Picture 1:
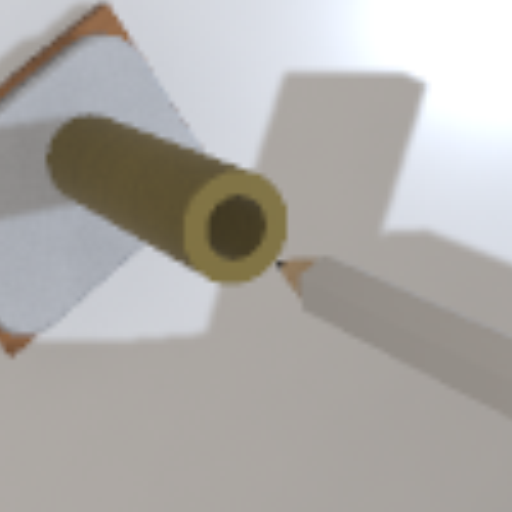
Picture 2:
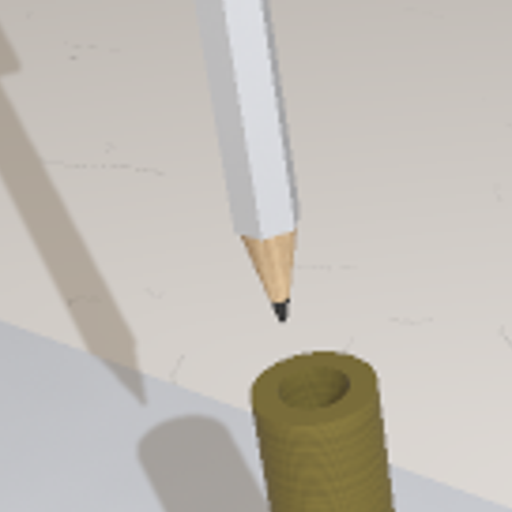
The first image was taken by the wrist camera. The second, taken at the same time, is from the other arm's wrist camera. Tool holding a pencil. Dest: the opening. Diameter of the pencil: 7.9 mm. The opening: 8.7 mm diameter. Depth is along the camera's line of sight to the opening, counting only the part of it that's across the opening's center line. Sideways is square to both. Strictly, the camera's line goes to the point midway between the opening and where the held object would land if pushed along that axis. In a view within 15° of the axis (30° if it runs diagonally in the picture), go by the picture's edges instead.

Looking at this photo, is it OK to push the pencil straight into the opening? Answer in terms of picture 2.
No. Move the pencil 2.3 mm right and 1.6 mm farther from the camera. Then push it straight in.
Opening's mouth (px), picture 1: (236, 228)
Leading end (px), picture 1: (279, 263)
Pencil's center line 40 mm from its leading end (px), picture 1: (446, 345)
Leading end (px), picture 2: (283, 321)
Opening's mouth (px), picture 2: (313, 387)
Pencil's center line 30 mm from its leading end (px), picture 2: (245, 83)
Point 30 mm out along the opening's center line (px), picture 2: (279, 164)
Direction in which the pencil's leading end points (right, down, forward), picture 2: [0.11, 0.86, 0.50]
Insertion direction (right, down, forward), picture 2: [0.11, 0.86, 0.50]
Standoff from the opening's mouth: 10.9 mm
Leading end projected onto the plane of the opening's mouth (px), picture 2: (295, 398)
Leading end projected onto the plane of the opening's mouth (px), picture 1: (244, 246)
